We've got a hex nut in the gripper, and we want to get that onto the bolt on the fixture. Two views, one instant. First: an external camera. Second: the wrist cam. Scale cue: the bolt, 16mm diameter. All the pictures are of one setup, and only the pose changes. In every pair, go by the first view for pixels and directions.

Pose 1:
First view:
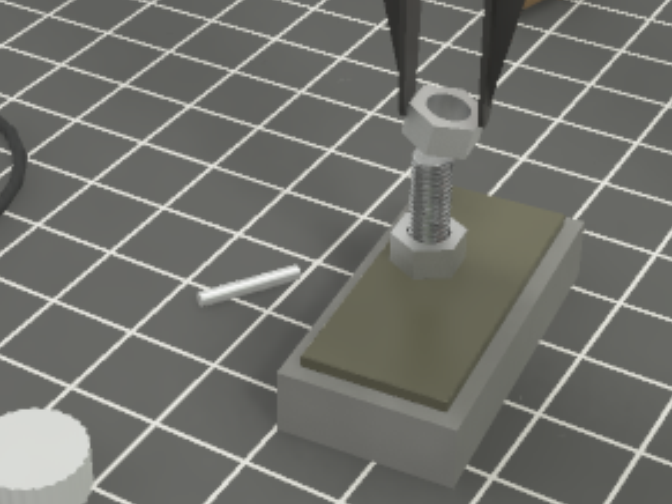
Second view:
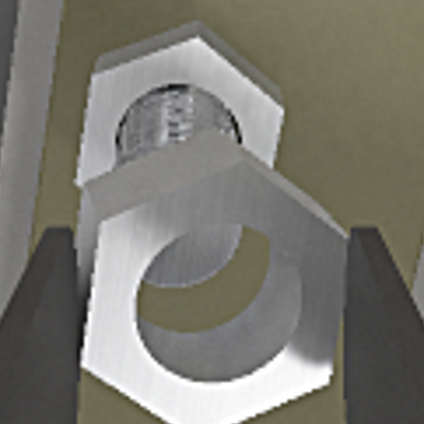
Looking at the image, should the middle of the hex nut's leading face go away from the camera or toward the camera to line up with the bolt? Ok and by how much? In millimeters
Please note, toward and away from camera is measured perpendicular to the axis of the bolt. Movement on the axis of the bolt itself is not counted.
1.6 mm away

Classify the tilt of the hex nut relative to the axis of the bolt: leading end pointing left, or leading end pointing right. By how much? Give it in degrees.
11° left

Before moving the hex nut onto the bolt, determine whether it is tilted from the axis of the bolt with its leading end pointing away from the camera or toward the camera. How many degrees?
3° away

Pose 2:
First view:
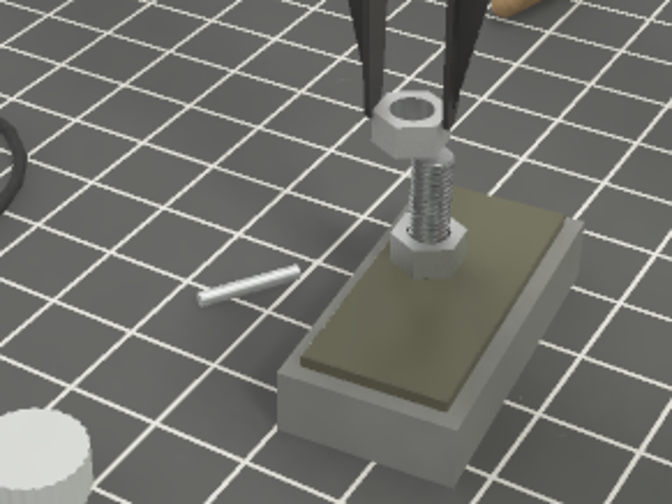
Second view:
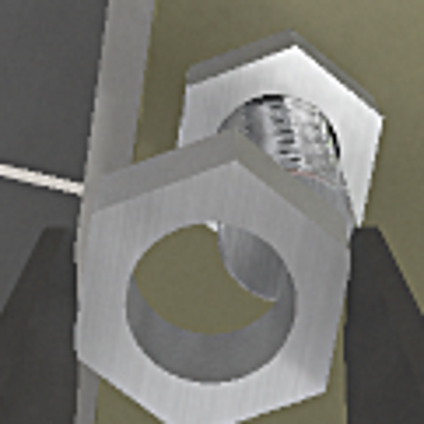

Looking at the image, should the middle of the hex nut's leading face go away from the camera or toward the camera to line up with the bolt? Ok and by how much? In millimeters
0.9 mm toward

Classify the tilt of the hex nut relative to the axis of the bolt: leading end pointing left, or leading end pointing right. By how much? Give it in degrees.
0°

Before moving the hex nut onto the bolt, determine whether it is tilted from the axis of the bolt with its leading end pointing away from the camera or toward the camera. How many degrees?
0°

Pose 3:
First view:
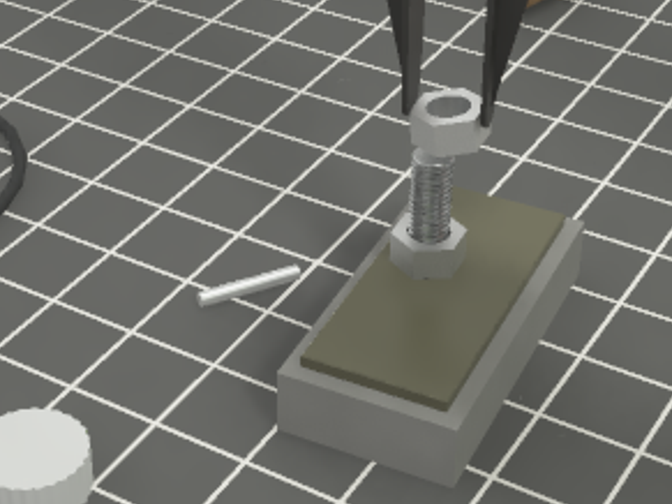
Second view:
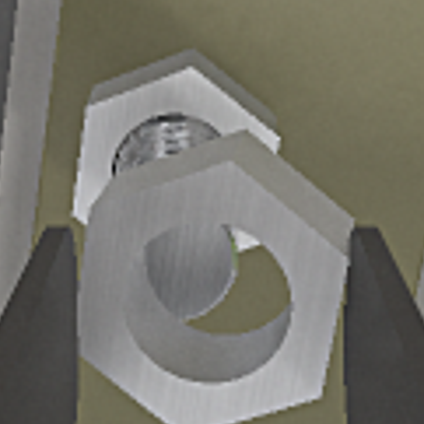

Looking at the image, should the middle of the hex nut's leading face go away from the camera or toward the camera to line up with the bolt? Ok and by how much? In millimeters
0.9 mm toward

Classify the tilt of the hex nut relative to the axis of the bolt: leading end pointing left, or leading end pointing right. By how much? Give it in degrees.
7° right

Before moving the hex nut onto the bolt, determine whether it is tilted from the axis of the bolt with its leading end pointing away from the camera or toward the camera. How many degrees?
2° toward

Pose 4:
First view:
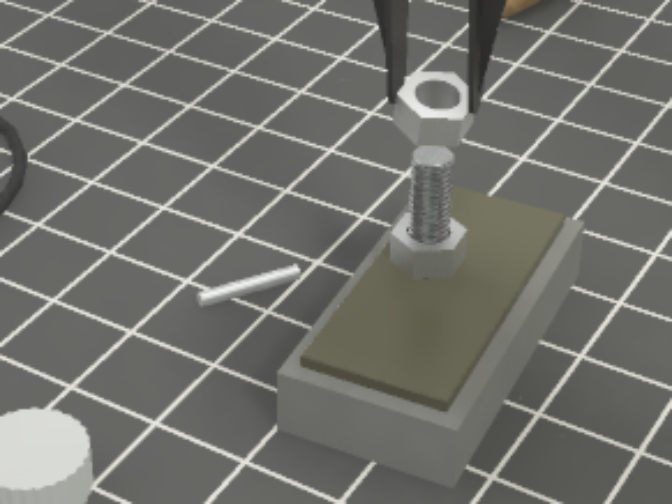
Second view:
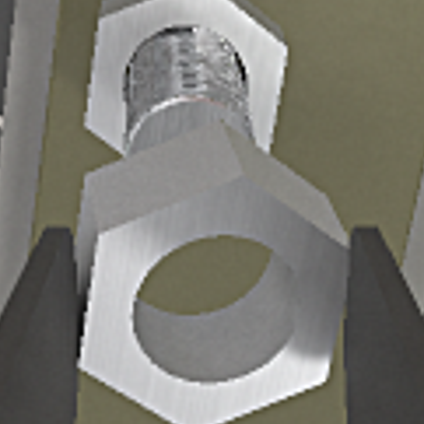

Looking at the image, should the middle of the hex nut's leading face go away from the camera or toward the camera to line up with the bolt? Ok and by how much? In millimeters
4.3 mm away

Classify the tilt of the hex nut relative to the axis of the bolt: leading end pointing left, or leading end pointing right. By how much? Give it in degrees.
6° left

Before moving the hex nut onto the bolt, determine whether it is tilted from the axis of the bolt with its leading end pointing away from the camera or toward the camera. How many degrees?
9° away
